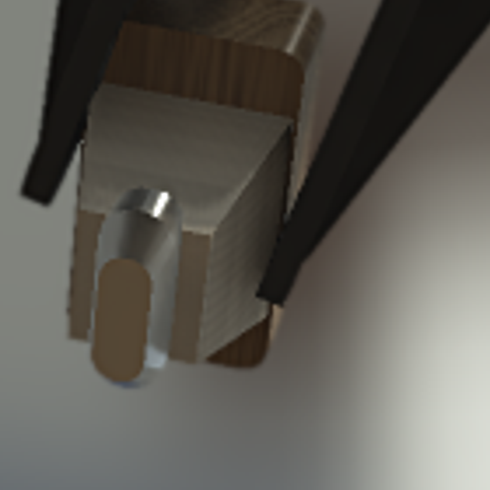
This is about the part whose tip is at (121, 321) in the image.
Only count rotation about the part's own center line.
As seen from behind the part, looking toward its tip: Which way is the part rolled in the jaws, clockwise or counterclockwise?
clockwise
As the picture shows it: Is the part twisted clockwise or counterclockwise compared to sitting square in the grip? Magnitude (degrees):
14° counterclockwise
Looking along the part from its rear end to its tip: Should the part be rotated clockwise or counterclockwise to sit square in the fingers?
counterclockwise
